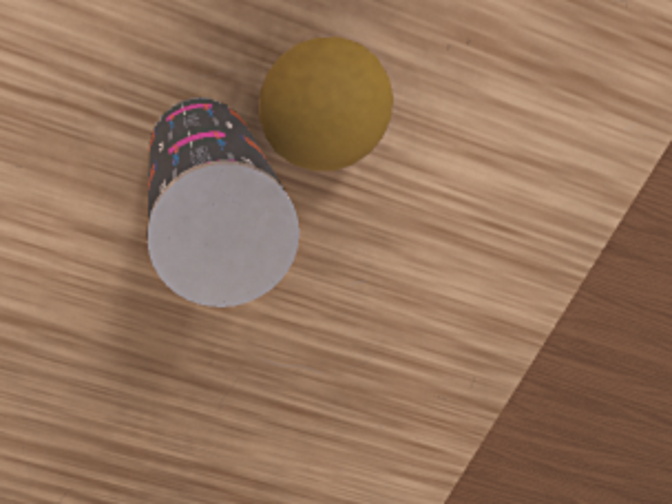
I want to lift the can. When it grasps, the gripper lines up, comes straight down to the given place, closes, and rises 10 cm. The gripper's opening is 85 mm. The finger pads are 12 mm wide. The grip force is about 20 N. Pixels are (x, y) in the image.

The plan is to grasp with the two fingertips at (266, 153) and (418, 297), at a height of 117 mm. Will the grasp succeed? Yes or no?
No
